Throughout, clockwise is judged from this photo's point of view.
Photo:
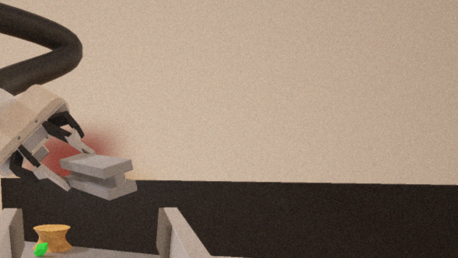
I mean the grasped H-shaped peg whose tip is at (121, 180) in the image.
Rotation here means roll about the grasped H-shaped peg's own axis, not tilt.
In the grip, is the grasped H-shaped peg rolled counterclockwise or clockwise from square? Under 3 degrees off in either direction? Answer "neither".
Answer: clockwise

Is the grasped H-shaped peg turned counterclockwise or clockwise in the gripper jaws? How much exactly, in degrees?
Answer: 28 degrees clockwise
